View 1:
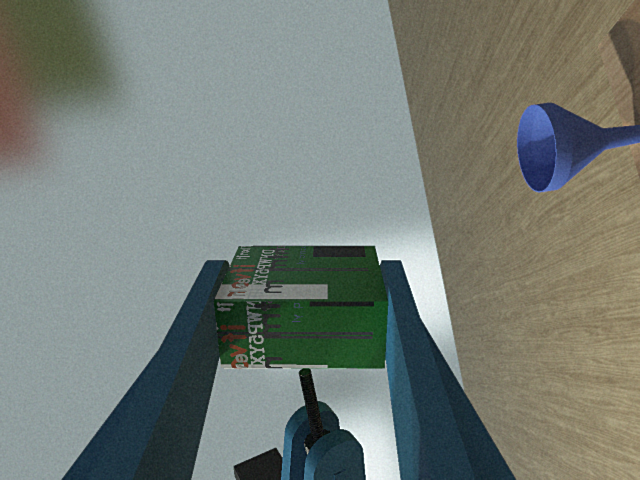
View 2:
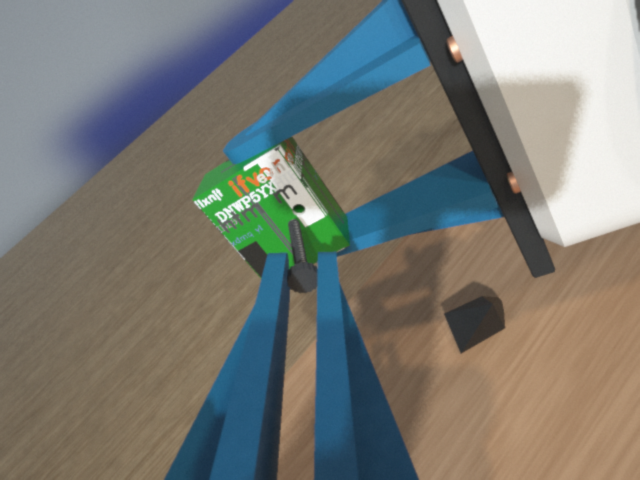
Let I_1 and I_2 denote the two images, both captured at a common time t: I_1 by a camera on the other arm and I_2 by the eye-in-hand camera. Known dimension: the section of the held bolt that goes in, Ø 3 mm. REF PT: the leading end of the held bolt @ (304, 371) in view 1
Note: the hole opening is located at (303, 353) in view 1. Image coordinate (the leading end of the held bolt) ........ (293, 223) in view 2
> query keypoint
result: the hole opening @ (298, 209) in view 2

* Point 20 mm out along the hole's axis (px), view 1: (305, 425)
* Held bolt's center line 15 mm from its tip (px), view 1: (316, 426)
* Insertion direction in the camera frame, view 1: [-0.01, -0.93, -0.38]
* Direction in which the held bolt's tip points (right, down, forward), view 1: [-0.17, -0.94, -0.30]
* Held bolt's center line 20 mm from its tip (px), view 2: (303, 278)
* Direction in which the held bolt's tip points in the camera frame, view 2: [-0.15, -0.61, 0.78]
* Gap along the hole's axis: 5.7 mm
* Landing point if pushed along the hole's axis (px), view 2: (294, 212)
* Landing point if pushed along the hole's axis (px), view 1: (304, 350)

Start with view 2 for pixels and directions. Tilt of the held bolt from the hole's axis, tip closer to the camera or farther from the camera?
Closer

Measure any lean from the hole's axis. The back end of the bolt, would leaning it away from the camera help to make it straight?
No

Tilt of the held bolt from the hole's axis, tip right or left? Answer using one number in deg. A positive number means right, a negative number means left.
-9

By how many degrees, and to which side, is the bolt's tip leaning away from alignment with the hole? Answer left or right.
9 degrees, left

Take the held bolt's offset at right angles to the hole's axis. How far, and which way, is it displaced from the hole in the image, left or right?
1.0 mm left

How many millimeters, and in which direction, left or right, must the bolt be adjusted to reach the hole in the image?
1.0 mm, right

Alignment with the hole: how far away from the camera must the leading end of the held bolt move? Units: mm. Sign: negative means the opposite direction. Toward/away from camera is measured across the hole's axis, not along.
-0.8
